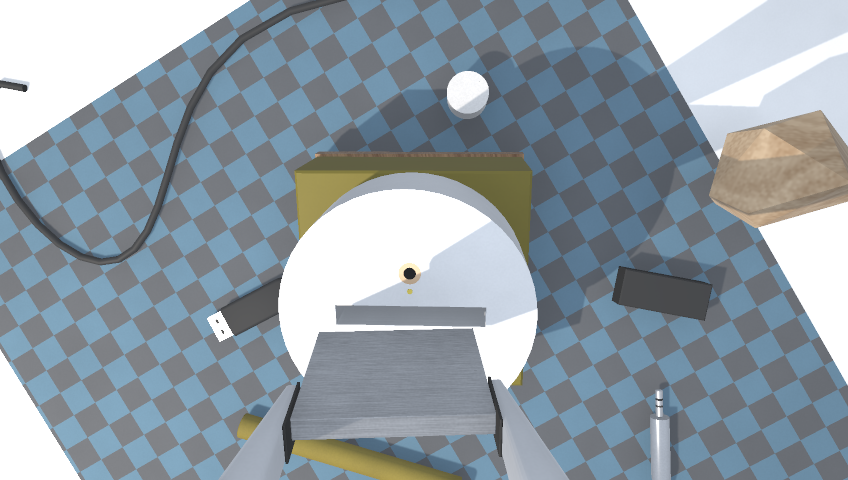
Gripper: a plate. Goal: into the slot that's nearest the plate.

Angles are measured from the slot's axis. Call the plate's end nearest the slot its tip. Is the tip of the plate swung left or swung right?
It's swung left.
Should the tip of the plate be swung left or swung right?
It should be swung right.
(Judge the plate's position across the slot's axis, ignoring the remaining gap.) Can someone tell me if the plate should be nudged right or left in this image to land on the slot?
It should be nudged right.
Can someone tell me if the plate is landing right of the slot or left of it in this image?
It's landing left of it.
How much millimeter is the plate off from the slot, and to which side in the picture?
3.2 mm to the left
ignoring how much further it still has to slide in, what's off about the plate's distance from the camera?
it's too far
